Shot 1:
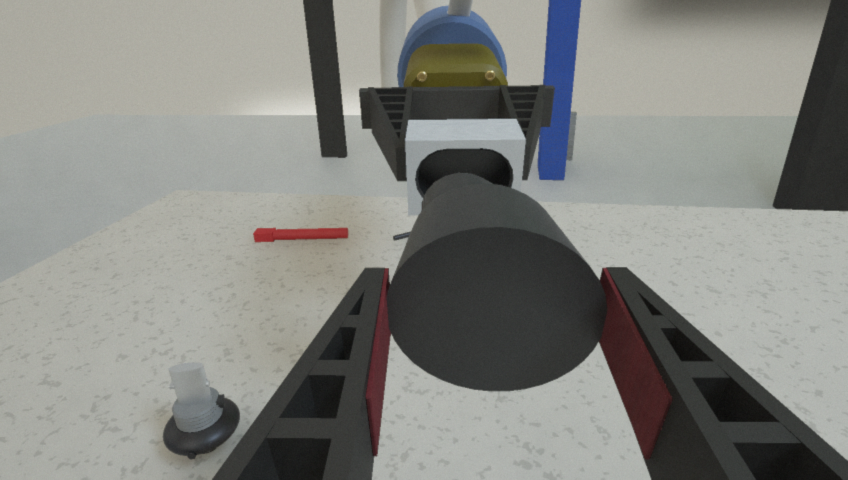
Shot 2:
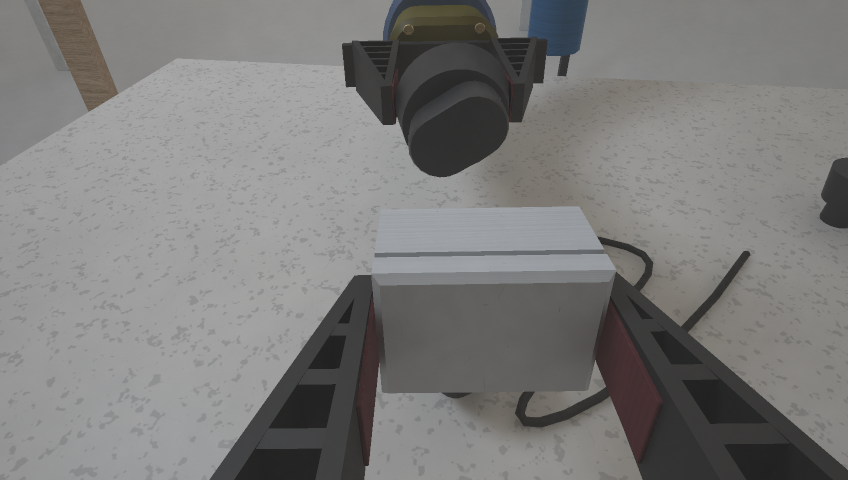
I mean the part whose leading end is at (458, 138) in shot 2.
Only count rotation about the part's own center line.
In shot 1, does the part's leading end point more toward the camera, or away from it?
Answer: Away
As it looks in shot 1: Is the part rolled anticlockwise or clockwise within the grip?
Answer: Clockwise
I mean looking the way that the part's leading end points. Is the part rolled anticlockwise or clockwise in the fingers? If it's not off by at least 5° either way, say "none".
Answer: Clockwise
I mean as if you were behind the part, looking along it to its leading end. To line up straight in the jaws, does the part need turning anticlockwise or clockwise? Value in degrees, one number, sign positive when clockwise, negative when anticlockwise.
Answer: -31.3
